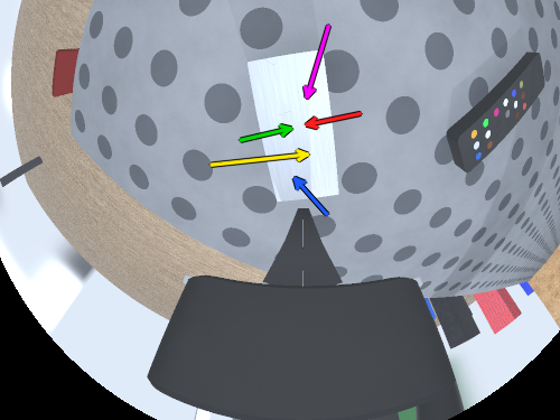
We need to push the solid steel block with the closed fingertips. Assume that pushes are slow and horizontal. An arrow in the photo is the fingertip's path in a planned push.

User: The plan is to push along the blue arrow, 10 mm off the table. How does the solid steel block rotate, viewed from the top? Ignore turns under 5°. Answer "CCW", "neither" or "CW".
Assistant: CW
